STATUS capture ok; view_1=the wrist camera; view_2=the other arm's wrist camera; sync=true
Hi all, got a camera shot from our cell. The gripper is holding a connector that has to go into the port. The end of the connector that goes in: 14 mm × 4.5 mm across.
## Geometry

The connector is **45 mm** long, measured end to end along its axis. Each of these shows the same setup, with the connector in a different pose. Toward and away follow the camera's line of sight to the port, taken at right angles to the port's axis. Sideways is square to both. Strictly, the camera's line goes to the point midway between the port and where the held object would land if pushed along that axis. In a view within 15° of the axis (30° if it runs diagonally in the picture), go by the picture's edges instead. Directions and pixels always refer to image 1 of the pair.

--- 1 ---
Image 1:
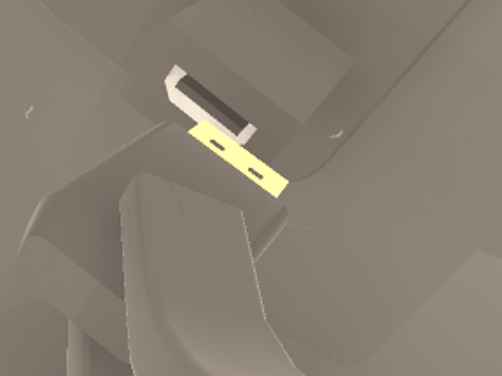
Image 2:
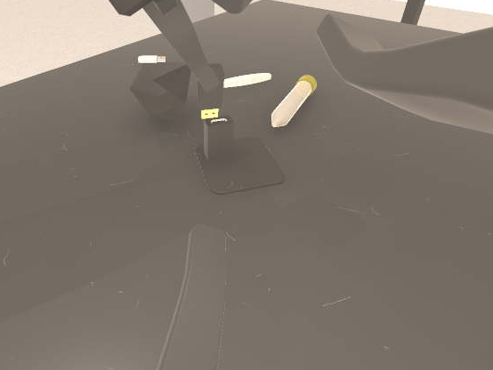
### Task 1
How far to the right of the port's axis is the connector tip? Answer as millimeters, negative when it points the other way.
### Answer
+6.3
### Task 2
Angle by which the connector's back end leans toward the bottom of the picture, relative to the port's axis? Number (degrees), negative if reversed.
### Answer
-2
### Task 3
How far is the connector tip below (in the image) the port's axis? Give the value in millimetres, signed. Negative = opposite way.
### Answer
+5.4
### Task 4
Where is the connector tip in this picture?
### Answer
[238, 162]
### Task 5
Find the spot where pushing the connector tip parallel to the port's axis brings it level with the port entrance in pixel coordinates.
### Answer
[246, 153]

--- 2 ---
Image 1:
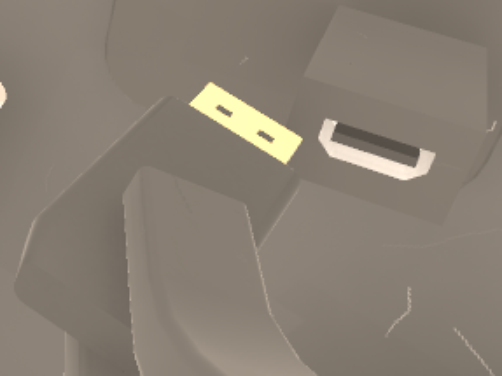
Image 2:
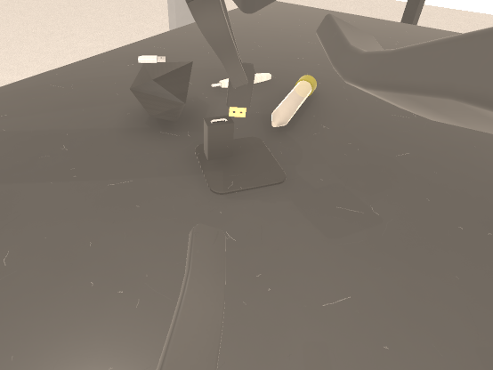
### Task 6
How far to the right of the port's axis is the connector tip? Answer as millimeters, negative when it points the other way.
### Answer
-16.1
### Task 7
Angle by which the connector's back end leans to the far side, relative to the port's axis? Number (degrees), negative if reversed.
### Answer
+8
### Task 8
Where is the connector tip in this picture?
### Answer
[249, 122]
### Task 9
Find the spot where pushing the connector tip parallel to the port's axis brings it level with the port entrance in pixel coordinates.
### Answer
[252, 117]

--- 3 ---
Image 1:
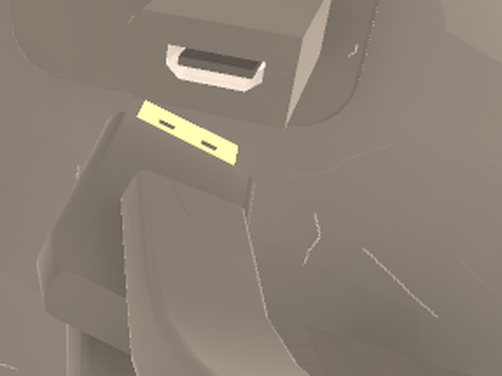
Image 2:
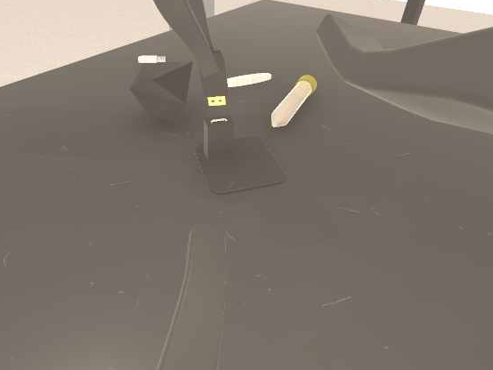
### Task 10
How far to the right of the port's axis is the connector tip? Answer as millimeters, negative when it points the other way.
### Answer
-0.5
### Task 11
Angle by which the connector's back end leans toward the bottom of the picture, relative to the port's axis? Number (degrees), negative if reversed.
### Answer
+1
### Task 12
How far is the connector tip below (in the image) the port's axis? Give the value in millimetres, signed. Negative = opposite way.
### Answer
+5.3
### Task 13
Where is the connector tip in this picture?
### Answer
[184, 135]
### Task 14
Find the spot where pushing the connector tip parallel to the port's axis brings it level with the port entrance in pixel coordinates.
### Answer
[207, 103]

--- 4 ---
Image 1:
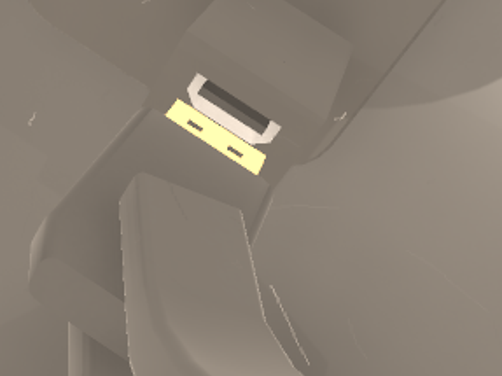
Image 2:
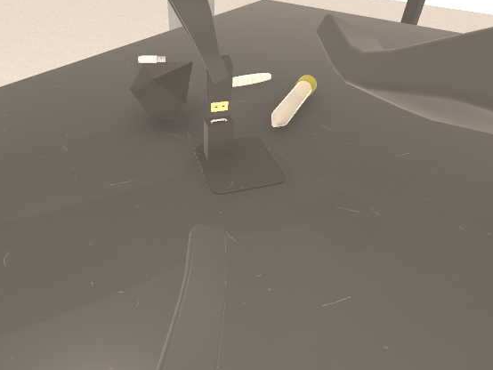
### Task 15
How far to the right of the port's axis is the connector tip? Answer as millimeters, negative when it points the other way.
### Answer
0.0
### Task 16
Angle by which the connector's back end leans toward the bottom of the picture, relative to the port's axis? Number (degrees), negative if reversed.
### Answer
0
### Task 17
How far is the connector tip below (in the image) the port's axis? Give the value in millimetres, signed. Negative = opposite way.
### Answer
0.0
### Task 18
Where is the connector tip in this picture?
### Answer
[213, 139]
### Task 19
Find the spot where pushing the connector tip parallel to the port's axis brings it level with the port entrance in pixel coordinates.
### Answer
[230, 112]

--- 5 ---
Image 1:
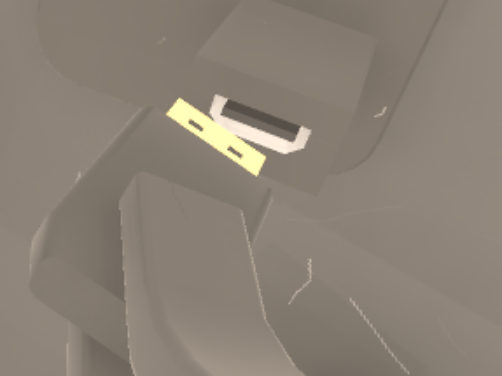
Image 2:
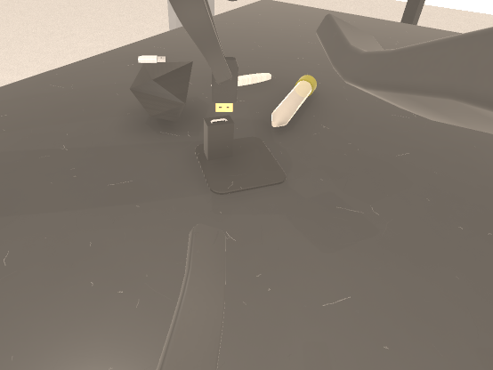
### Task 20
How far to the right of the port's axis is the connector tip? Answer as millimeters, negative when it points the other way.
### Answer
-4.3
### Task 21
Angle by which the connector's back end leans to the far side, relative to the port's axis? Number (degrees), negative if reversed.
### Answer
0
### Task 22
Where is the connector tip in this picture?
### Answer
[214, 139]
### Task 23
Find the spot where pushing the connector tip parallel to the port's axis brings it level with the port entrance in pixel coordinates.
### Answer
[228, 116]

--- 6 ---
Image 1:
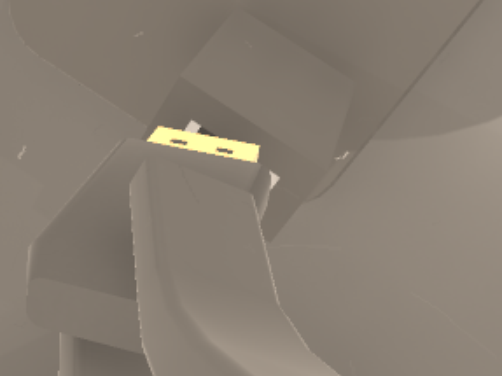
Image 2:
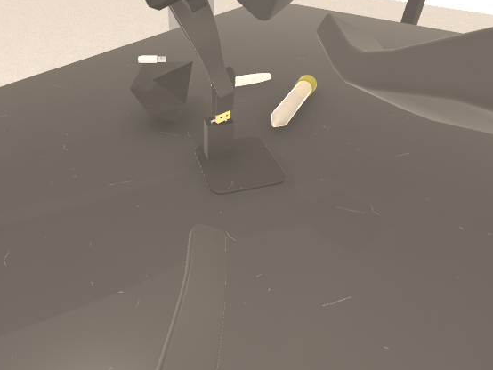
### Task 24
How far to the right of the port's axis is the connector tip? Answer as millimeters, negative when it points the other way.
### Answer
-3.1
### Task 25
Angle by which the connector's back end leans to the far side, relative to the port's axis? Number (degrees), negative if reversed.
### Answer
-2
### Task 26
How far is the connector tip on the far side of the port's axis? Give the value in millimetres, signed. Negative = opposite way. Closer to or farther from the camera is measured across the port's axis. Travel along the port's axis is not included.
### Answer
-0.2
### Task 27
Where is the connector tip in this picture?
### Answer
[206, 150]
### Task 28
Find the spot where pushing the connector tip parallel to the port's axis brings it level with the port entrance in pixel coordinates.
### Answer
[207, 149]
